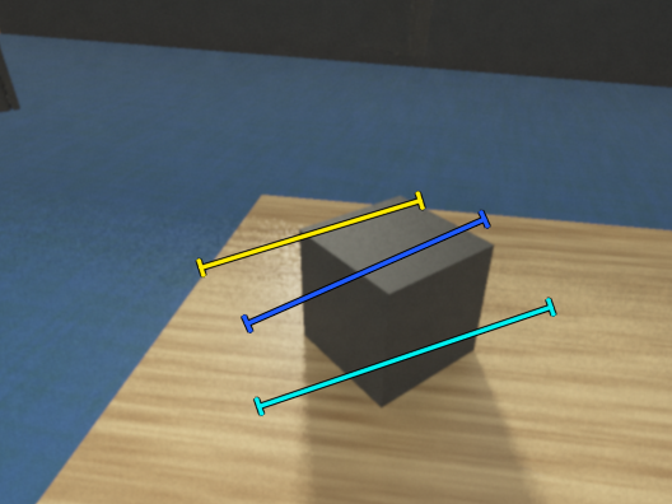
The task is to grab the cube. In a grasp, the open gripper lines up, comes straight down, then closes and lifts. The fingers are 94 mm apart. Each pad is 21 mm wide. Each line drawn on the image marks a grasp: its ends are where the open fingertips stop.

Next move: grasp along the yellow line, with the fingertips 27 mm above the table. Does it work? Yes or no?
No
